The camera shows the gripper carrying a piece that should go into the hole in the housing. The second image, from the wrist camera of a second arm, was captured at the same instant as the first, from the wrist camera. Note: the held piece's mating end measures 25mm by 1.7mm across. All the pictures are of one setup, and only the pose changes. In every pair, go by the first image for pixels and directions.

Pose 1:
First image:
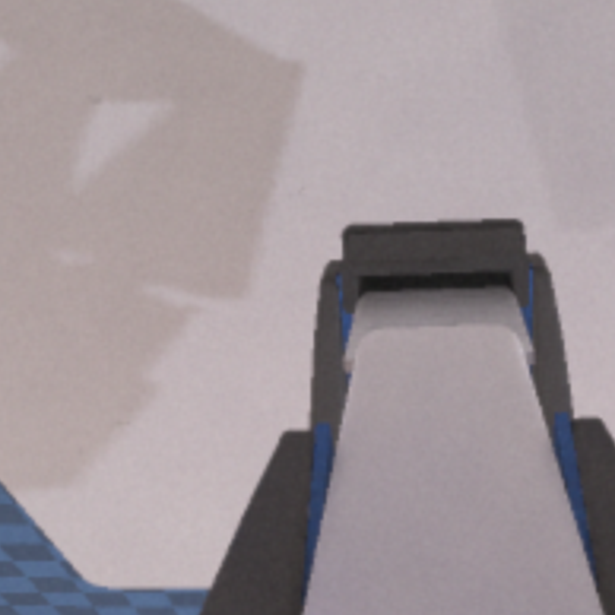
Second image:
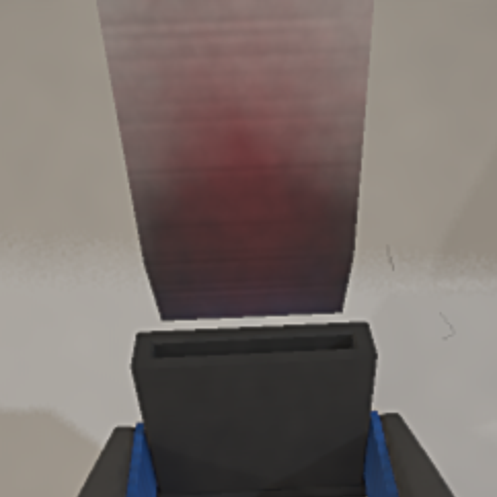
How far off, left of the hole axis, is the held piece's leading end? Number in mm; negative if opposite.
0.0
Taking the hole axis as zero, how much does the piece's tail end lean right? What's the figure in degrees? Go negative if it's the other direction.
0
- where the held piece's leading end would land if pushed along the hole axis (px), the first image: [435, 285]

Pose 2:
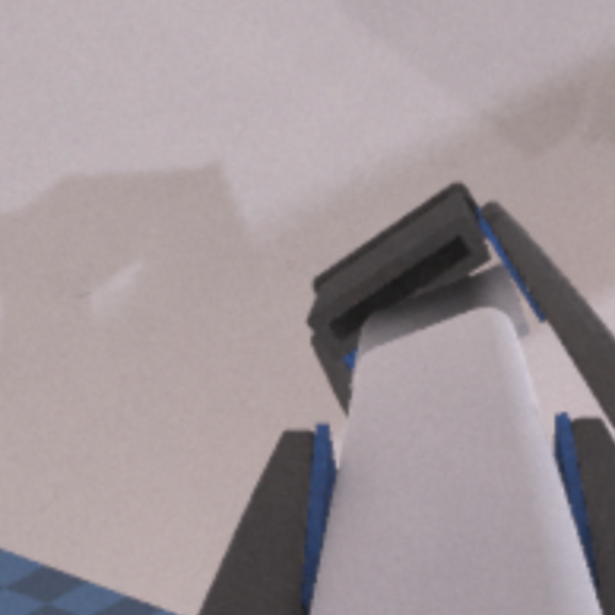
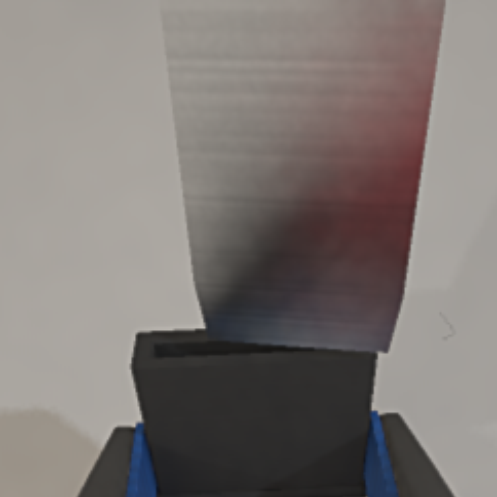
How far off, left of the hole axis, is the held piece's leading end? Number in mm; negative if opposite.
-6.5
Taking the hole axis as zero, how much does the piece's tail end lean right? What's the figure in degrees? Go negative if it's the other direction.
0
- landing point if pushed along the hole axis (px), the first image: [436, 288]

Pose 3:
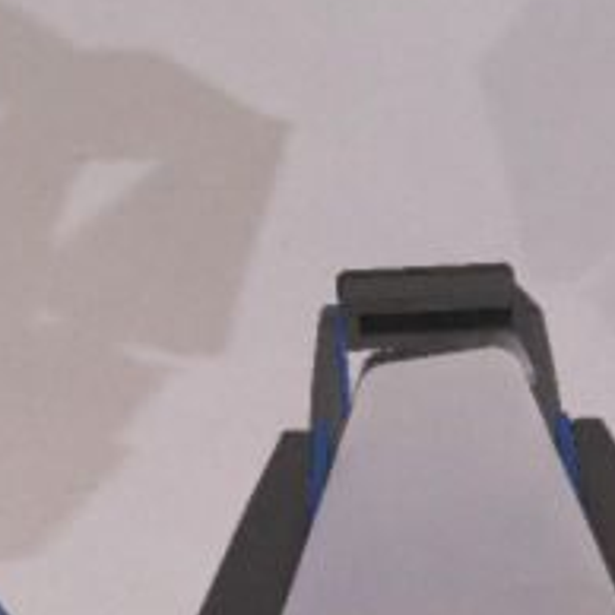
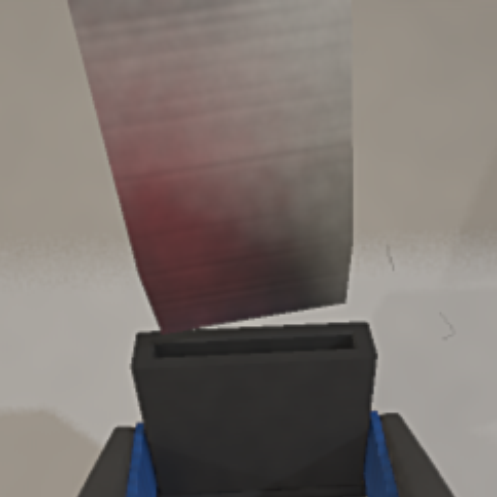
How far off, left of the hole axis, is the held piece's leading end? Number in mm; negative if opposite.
-0.3
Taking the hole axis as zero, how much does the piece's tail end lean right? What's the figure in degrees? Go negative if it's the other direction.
-4
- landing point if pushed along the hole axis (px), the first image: [438, 337]

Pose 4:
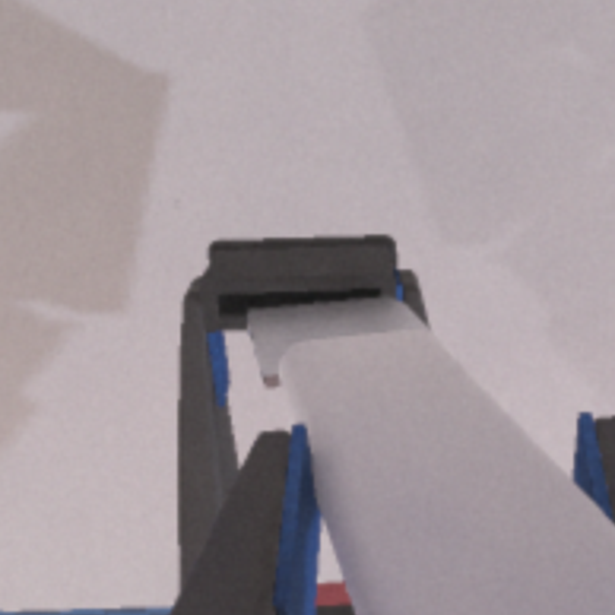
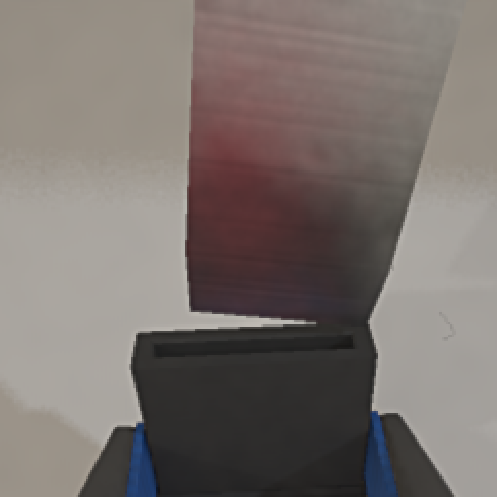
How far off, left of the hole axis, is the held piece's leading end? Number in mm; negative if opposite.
-3.6
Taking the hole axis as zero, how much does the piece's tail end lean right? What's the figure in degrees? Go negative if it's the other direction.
9
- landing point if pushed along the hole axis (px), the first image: [321, 300]

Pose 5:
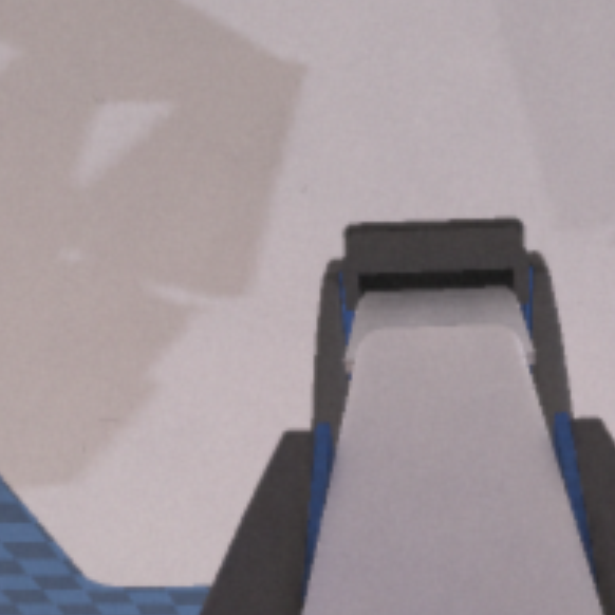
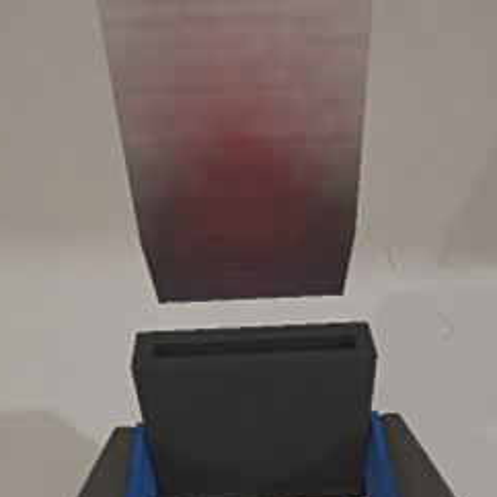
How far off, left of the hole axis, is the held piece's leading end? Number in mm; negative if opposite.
0.0
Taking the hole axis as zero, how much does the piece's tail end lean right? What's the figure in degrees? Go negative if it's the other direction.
0
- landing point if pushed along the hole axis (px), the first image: [436, 282]
